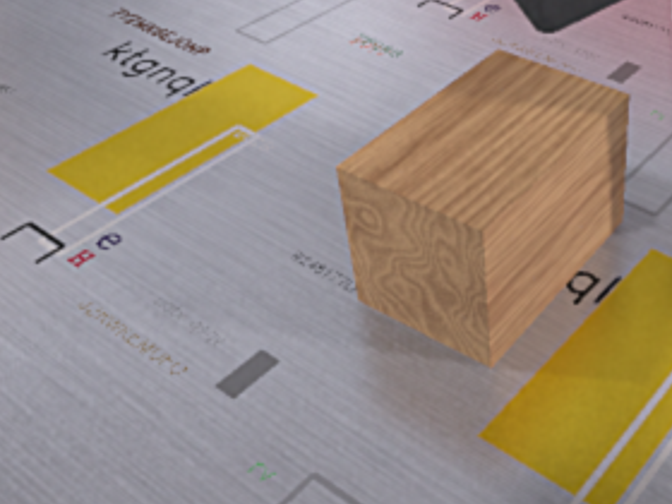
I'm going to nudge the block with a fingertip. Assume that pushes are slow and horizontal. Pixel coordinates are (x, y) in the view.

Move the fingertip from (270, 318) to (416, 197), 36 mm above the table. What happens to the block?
It slides, and turns clockwise by about 10° (seen from above).
